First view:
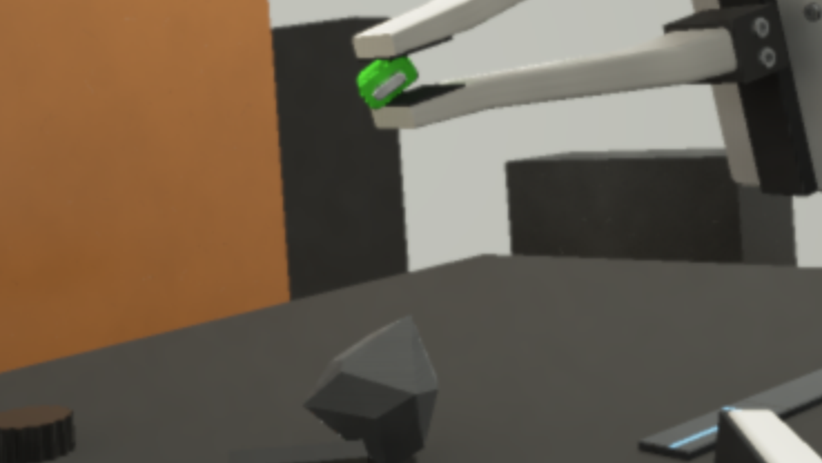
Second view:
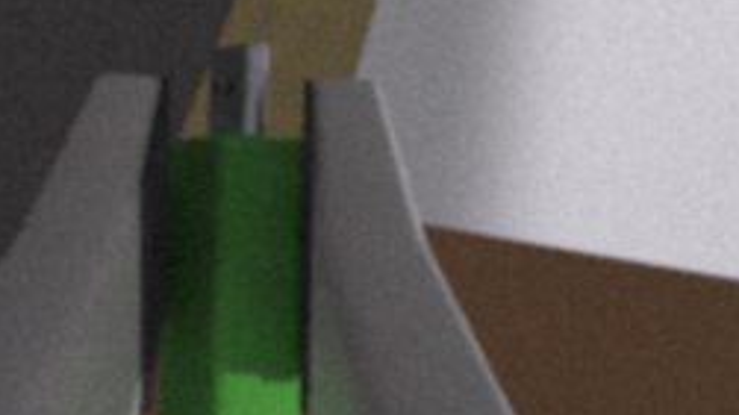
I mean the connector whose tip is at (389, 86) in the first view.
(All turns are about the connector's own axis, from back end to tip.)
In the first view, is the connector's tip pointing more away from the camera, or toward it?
Toward
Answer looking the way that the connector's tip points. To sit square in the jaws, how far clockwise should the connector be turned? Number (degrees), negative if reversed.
-22.8
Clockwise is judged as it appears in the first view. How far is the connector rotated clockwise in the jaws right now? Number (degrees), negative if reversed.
-22.8
